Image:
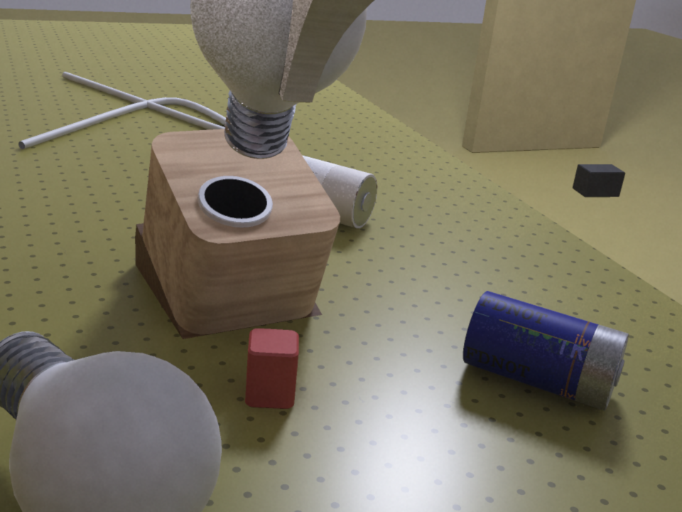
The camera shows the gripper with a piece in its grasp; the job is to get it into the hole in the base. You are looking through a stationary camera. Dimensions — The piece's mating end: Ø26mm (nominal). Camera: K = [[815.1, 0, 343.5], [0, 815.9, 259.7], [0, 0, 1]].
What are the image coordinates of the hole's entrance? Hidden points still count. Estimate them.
[236, 198]
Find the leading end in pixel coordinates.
[255, 136]
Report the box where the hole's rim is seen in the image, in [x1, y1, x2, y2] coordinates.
[204, 178, 267, 218]
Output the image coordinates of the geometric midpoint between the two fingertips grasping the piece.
[274, 48]
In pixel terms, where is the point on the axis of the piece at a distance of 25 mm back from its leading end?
[264, 89]
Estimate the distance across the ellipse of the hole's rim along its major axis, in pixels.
63
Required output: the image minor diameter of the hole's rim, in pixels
38
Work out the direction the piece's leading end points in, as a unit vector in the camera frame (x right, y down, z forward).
[-0.22, 0.58, 0.78]
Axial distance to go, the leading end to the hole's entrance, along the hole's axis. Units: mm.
31.6 mm
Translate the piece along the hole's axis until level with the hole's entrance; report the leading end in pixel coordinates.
[243, 198]
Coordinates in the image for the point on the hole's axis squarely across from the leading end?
[248, 136]
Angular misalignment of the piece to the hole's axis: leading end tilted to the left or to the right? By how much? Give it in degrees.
0.5° right
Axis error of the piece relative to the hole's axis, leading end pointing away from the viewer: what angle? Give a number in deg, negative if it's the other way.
11.4
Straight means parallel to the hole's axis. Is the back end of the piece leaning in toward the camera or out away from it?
toward
